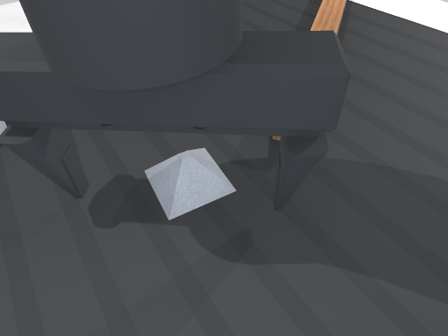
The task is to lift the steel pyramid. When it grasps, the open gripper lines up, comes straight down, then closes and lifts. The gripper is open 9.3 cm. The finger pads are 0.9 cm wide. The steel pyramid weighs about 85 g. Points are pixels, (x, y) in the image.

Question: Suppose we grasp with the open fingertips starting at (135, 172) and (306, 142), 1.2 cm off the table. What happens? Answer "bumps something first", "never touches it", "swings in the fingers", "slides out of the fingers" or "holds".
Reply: slides out of the fingers
